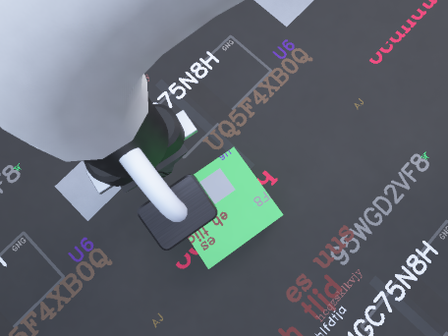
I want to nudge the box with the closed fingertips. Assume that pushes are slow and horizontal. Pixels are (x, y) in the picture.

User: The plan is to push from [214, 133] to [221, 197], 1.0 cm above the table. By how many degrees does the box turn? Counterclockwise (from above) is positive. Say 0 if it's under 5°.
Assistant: 0

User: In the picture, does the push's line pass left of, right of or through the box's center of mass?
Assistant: Through it

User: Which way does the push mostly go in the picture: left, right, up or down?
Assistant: down
